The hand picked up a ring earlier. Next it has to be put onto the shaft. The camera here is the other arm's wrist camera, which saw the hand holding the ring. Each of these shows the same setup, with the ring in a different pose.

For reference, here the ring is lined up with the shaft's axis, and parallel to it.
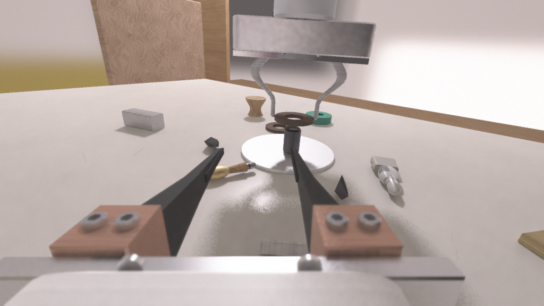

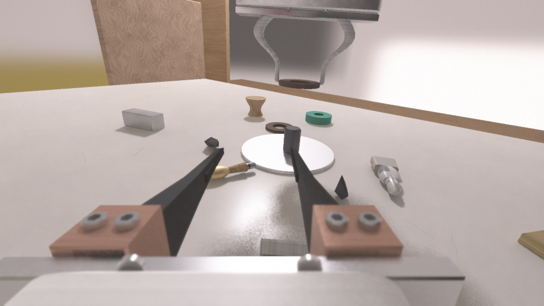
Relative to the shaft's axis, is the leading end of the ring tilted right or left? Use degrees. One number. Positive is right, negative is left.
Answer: 0

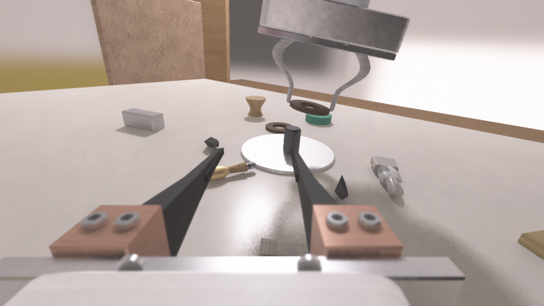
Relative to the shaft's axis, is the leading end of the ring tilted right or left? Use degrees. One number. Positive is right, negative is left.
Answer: -7

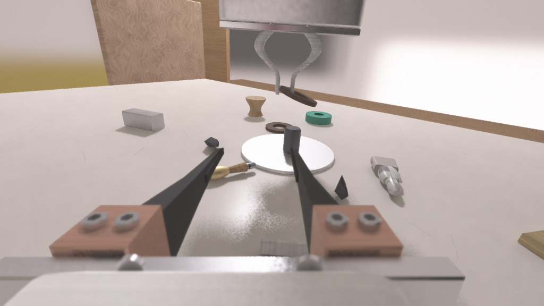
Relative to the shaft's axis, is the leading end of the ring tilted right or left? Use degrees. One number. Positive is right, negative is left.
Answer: -20

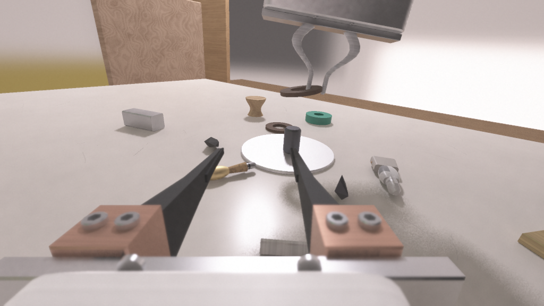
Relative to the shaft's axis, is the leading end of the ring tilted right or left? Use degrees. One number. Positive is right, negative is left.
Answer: 10

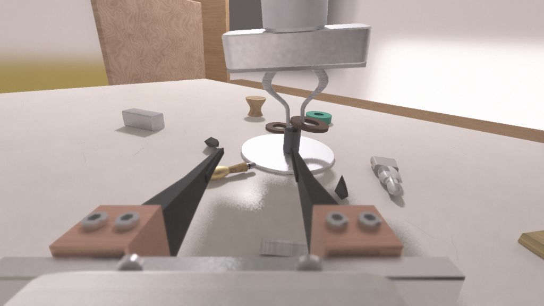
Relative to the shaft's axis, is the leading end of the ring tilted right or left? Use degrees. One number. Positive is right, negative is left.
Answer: -6
